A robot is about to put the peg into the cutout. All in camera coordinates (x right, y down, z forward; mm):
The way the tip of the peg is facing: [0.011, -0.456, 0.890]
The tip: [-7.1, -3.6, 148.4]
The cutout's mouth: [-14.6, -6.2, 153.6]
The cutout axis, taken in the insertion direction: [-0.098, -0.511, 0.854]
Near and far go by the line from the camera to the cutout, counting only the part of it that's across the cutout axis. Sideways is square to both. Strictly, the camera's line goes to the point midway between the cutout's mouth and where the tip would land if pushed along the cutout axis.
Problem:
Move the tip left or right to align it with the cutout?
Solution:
Left
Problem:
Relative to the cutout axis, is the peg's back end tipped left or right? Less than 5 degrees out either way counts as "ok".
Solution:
Left
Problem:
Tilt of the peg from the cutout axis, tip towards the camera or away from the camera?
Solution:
Away
